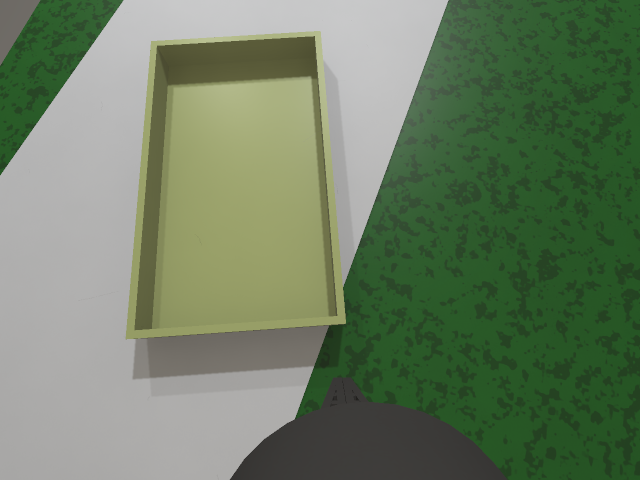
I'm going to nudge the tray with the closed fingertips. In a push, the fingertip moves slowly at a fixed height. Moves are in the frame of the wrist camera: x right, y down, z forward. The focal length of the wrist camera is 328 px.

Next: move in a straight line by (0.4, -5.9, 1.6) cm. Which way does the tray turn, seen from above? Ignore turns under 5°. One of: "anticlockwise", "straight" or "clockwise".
anticlockwise
